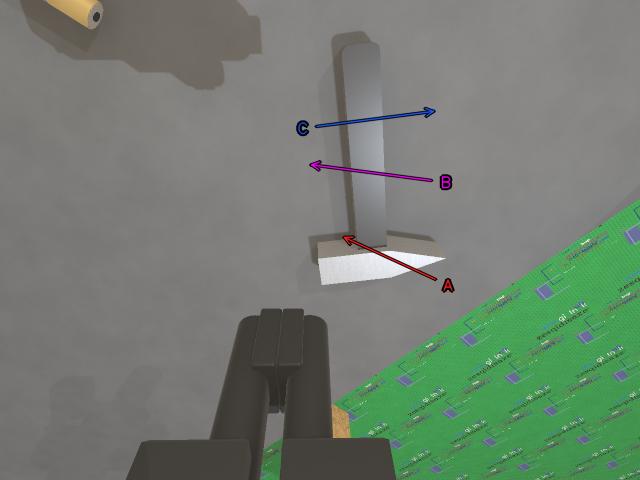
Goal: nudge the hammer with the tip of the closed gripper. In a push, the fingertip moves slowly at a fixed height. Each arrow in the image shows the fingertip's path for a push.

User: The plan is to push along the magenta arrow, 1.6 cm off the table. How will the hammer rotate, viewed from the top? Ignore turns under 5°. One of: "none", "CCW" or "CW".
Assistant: CCW
